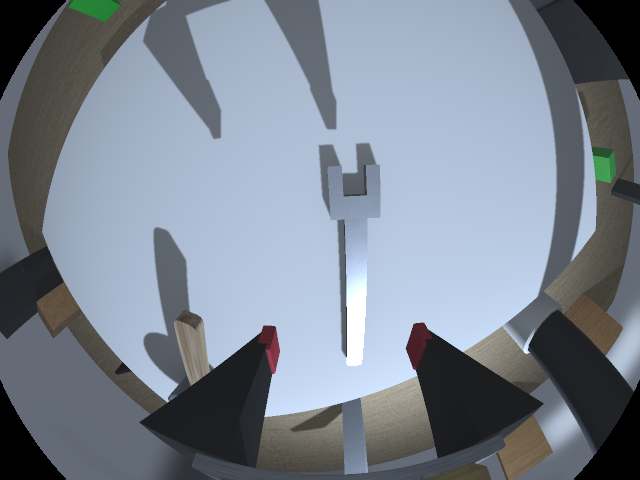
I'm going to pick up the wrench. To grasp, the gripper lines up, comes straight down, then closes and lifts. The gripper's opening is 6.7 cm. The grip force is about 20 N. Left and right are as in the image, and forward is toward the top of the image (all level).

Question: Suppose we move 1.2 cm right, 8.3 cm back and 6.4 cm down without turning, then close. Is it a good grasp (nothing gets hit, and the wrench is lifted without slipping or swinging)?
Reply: Yes

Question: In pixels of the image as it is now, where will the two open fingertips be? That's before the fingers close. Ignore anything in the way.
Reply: [312, 352] and [381, 350]

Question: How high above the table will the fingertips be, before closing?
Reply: 0.6 cm
